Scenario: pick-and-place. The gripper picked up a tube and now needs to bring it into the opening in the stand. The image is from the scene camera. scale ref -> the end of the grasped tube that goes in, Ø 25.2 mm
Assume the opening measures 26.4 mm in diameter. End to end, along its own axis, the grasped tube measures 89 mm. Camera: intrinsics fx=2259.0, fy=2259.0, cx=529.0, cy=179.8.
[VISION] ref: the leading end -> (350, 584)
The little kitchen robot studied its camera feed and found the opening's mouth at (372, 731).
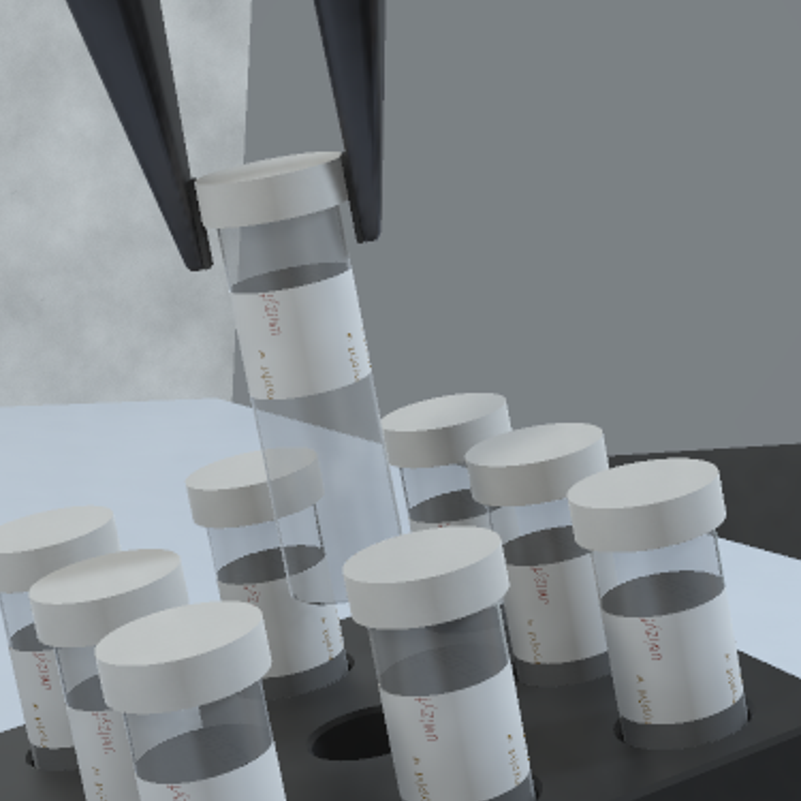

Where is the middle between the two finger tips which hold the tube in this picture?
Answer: (285, 254)
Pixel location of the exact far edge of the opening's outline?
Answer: (368, 709)
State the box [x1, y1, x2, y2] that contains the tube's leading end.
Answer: [296, 565, 404, 605]
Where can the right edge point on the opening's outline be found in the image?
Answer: (434, 717)
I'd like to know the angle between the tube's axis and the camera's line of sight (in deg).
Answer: 73
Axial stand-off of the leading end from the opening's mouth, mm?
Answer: 32 mm
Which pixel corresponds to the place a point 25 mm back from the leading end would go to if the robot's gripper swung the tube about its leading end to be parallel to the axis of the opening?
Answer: (327, 469)
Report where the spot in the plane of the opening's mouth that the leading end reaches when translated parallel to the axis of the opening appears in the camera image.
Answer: (379, 730)
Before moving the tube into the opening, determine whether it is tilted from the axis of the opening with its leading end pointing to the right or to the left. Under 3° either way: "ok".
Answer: ok
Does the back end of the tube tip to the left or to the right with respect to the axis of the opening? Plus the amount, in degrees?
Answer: 0°
